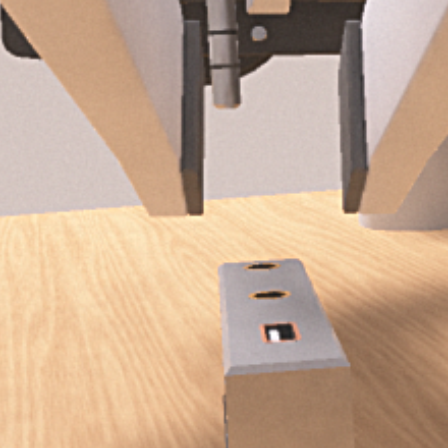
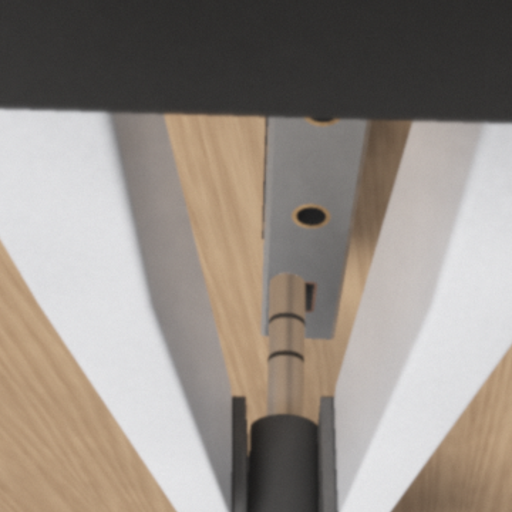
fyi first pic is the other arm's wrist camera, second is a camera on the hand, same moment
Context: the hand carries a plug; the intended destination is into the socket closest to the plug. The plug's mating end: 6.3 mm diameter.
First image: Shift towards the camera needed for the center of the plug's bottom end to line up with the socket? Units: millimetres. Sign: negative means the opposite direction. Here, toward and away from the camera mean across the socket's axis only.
-2
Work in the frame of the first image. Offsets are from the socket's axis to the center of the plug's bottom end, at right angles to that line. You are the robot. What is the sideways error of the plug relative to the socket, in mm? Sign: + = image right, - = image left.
-6 mm
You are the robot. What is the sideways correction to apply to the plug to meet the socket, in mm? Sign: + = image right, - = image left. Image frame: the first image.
+6 mm
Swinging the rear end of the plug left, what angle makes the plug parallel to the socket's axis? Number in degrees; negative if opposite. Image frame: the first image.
0
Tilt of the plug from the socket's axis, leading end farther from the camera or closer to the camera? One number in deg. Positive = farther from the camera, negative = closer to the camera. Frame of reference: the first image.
-1
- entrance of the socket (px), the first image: (262, 266)
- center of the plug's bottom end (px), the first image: (227, 108)
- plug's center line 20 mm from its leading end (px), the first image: (222, 19)
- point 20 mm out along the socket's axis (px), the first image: (257, 180)
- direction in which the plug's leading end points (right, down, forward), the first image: [0.05, 1.00, 0.07]
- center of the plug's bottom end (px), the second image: (287, 279)
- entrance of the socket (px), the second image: (322, 110)
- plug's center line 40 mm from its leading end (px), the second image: (283, 484)
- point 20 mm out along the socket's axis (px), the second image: (322, 196)
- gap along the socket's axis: 37 mm
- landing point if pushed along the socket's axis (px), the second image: (290, 115)
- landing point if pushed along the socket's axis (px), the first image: (236, 270)
